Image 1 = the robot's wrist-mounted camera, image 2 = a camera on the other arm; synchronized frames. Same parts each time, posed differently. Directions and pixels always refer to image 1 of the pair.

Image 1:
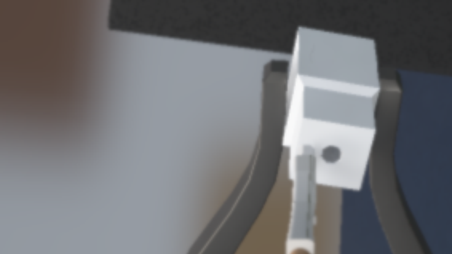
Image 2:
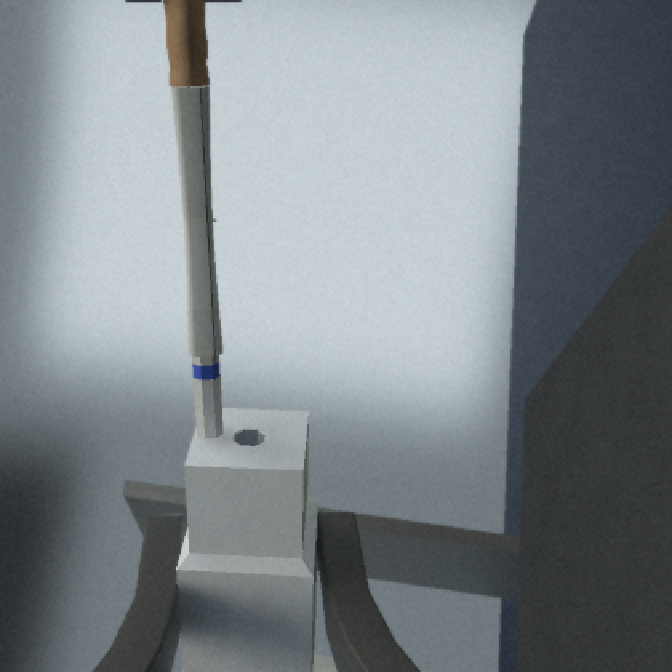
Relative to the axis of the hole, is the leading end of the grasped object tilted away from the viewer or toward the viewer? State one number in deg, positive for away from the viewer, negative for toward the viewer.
7

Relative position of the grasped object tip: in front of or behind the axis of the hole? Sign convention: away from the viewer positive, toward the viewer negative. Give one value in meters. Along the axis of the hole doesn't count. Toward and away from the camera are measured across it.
-0.001

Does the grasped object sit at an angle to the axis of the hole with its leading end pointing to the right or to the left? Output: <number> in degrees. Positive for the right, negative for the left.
1

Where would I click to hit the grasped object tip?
[306, 151]

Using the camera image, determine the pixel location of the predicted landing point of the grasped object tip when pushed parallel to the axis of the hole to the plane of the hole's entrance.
[306, 150]

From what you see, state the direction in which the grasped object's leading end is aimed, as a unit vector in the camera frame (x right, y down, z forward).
[0.02, -0.43, 0.90]

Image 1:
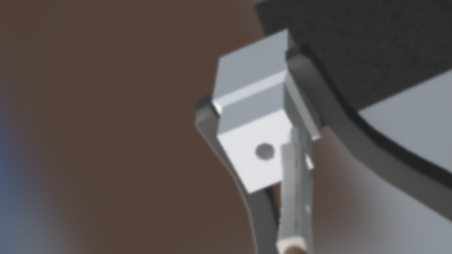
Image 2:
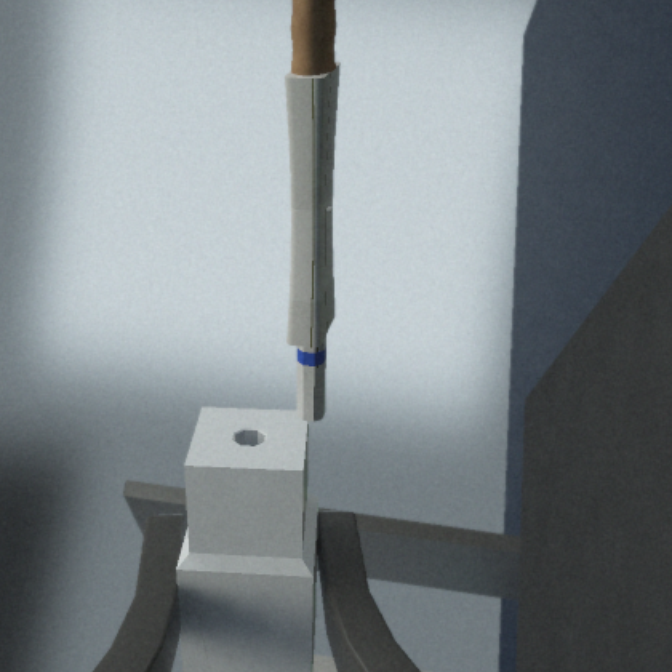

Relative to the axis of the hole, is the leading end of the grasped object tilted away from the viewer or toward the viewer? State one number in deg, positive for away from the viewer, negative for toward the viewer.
-1

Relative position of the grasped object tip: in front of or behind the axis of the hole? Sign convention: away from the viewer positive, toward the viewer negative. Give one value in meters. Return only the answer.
-0.005

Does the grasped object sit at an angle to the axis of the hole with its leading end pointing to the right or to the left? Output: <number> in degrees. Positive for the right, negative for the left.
0

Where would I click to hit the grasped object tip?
[296, 134]

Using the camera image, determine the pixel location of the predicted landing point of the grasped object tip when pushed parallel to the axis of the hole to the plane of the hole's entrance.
[296, 129]

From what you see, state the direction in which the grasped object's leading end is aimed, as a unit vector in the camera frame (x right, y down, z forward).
[-0.02, -0.49, 0.87]

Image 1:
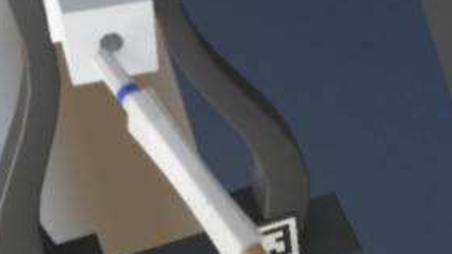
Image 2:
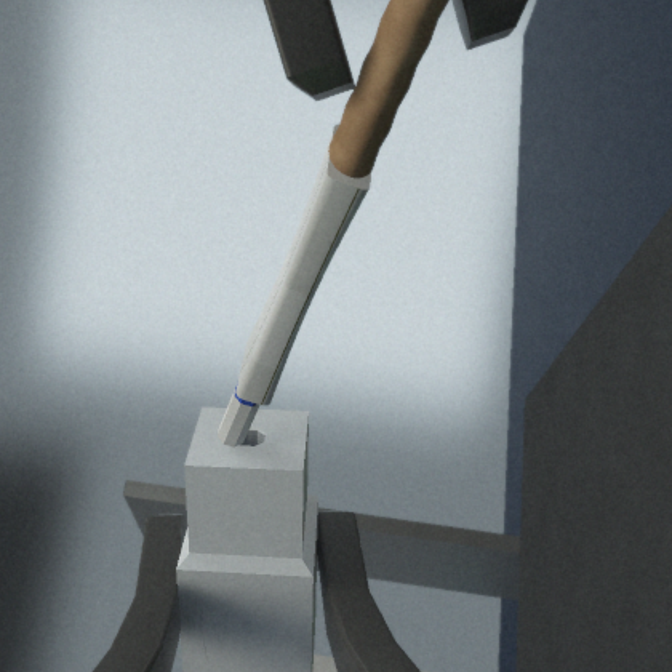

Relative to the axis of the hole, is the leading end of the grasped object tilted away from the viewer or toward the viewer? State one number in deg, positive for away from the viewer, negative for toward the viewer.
-19

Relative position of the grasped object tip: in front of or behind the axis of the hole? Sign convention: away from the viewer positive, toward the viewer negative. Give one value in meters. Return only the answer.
0.001

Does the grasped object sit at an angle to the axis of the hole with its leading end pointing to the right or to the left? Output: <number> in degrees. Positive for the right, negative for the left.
-17

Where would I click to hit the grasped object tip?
[100, 55]

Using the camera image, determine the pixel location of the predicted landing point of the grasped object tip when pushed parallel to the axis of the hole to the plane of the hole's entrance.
[99, 52]

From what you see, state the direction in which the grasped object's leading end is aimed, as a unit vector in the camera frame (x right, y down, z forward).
[-0.60, -0.73, 0.32]

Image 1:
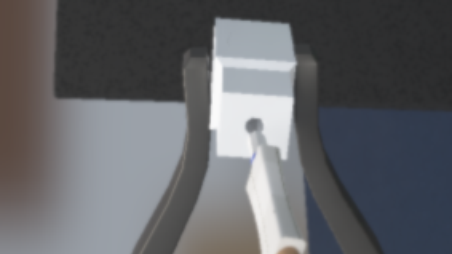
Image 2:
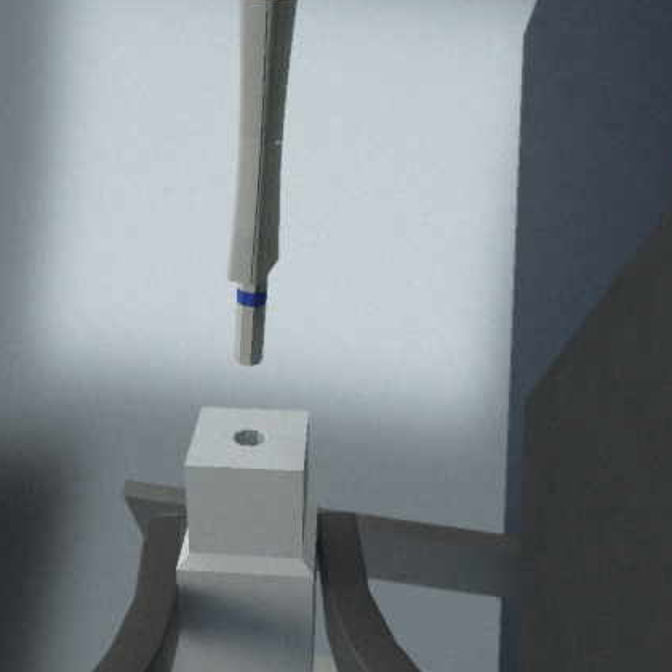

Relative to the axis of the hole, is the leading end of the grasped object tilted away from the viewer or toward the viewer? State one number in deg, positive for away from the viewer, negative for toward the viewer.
0

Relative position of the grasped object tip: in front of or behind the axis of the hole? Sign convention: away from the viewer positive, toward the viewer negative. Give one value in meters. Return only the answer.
-0.002

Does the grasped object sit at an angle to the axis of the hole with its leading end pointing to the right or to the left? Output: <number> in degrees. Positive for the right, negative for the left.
-4

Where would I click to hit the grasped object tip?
[256, 138]

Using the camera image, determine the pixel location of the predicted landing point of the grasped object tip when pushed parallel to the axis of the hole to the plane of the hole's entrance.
[254, 116]

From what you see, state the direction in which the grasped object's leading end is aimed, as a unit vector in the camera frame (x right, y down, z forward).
[-0.16, -0.48, 0.86]

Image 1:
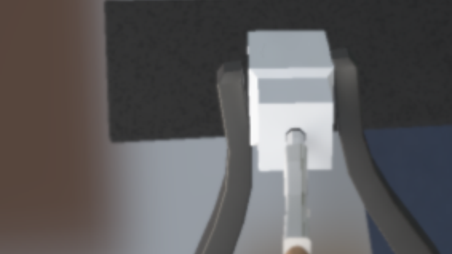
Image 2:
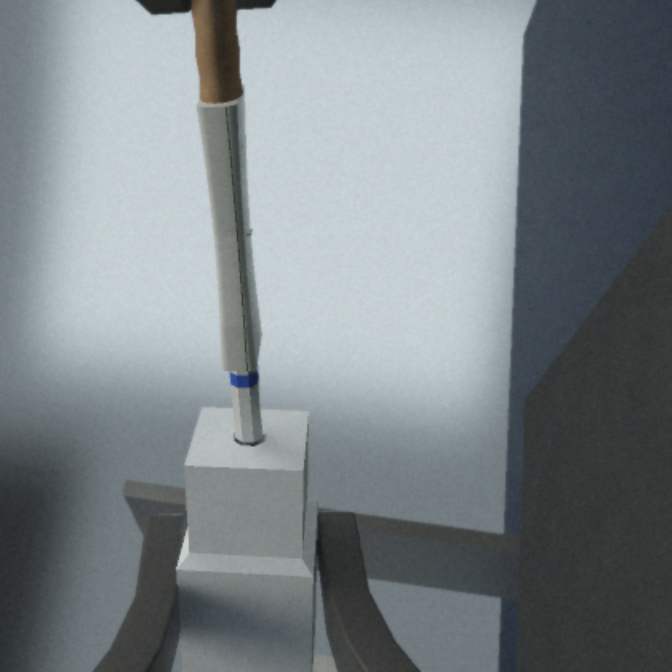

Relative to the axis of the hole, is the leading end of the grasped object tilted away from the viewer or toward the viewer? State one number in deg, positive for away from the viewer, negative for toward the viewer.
-2

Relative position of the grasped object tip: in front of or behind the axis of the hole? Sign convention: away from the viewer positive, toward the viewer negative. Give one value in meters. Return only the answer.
0.000

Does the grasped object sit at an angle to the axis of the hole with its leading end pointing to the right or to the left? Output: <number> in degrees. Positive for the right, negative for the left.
3

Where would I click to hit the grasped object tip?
[295, 137]

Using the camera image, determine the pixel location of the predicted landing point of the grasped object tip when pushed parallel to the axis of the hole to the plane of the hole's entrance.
[295, 137]

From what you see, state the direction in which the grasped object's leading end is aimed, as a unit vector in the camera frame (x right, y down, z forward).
[-0.02, -0.48, 0.88]
